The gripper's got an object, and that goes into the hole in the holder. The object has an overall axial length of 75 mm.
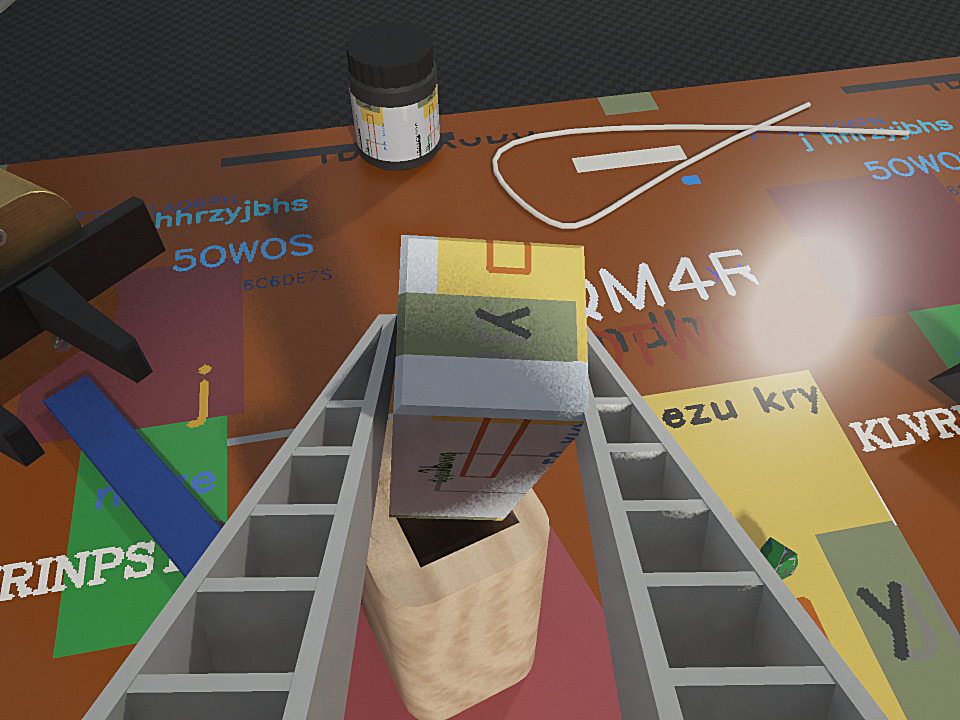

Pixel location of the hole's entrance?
[447, 501]

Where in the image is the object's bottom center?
[447, 463]

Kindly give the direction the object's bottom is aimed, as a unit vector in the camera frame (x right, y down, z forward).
[-0.11, 0.32, 0.94]

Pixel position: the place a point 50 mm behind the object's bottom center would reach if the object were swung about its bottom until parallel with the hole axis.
[435, 282]

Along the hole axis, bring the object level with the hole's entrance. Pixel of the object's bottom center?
[449, 506]

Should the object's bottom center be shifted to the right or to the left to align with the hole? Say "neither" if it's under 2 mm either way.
neither

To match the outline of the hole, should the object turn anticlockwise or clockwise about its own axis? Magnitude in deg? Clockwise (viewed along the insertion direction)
Anticlockwise, 26.2°

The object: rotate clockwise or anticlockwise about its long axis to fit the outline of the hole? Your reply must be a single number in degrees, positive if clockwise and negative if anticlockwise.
-26.2

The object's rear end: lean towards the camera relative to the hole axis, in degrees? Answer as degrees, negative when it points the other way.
21.2

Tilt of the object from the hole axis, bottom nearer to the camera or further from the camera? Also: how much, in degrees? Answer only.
Further, 21.2°

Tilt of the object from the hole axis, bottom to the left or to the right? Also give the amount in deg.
Left, 4.9°

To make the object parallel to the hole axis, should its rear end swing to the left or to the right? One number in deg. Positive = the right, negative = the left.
-4.9

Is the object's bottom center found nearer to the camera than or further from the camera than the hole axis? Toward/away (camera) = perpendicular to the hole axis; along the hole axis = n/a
Nearer

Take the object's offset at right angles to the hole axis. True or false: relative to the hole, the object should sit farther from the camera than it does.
True
